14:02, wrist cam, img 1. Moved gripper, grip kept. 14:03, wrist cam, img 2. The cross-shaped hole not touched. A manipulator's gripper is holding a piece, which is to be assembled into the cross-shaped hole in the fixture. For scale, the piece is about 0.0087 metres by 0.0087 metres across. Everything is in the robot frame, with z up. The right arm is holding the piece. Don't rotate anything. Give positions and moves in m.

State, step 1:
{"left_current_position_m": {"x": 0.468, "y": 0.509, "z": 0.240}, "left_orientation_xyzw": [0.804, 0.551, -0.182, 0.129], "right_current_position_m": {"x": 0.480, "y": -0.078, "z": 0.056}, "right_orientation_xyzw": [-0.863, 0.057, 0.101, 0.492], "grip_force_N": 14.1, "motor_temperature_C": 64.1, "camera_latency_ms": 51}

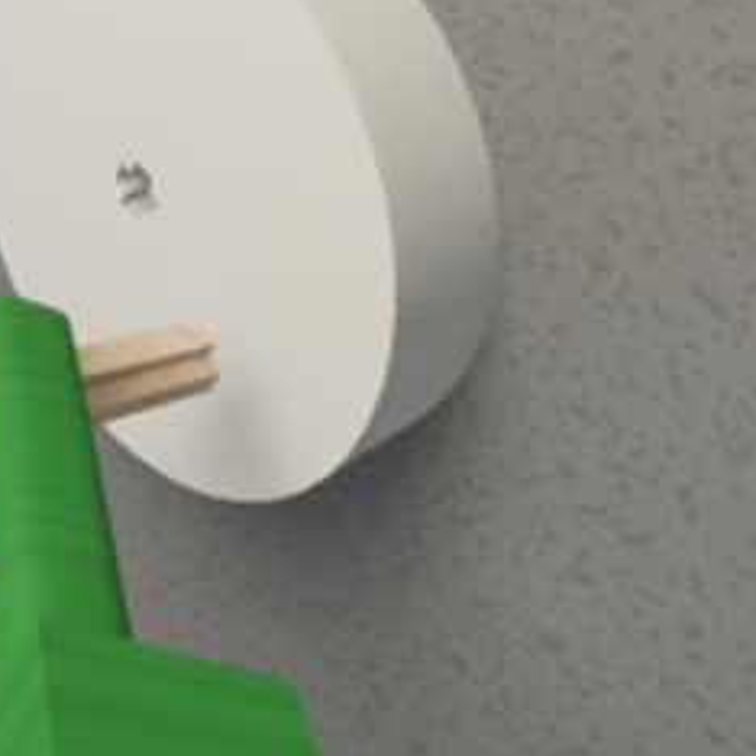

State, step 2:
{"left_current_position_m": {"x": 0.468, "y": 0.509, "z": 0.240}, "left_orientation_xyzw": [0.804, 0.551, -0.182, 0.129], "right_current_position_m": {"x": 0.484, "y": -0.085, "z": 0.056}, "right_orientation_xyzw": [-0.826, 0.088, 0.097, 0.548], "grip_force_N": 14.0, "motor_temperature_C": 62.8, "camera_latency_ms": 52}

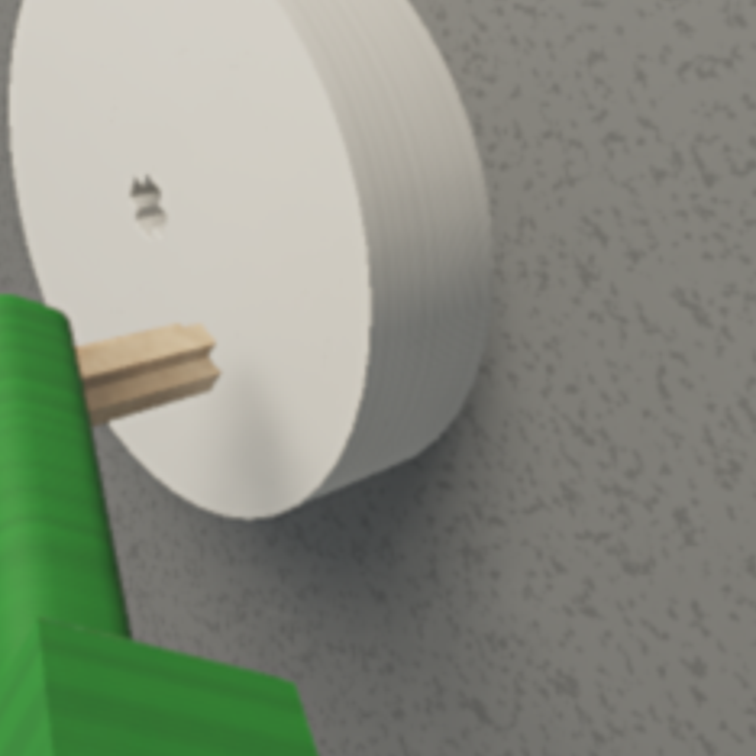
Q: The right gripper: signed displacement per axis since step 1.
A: {"x": 0.004, "y": -0.007, "z": 0.000}

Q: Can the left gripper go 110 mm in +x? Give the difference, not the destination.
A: {"x": 0.110, "y": 0.000, "z": 0.000}
